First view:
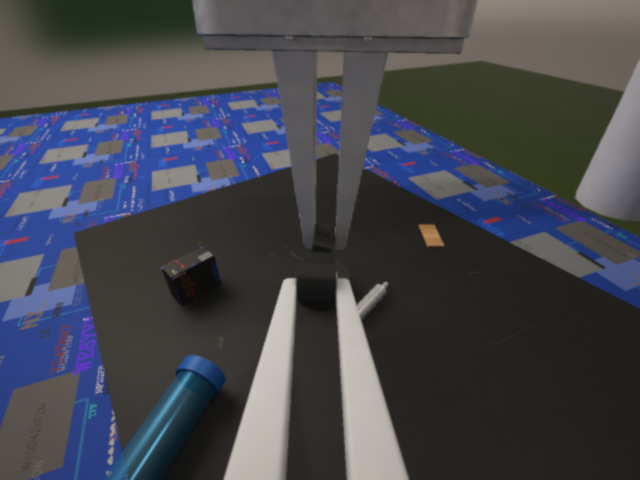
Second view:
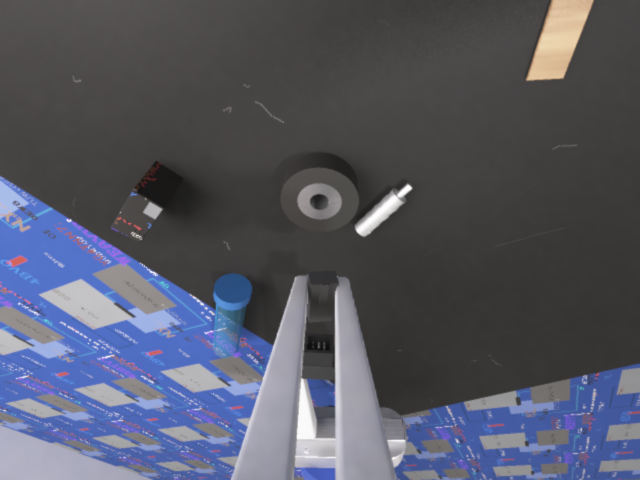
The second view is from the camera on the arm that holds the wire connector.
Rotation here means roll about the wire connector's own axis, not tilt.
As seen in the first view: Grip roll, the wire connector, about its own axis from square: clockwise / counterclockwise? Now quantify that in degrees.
Clockwise, 11°

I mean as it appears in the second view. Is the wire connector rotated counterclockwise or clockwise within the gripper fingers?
Counterclockwise

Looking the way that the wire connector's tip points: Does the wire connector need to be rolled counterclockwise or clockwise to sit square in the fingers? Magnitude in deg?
Clockwise, 11°

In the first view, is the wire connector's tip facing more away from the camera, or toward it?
Toward
